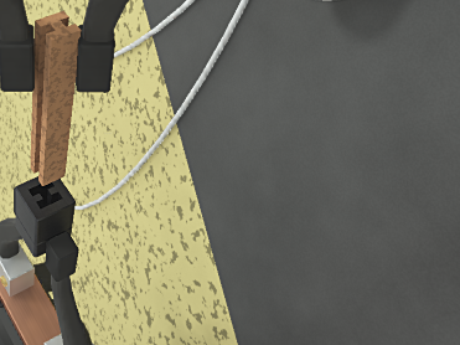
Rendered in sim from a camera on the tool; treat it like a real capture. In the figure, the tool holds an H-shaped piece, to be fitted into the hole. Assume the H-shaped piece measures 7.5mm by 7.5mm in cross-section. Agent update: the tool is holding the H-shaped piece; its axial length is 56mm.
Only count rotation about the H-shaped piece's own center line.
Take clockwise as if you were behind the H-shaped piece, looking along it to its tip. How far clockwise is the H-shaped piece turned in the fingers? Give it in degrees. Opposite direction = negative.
-31

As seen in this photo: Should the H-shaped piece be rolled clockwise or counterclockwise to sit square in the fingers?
clockwise

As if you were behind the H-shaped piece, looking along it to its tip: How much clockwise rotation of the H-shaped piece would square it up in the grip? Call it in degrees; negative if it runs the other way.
31

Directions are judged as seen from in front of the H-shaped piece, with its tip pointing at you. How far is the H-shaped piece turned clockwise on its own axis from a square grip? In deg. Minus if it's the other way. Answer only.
31

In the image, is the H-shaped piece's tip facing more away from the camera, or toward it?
away
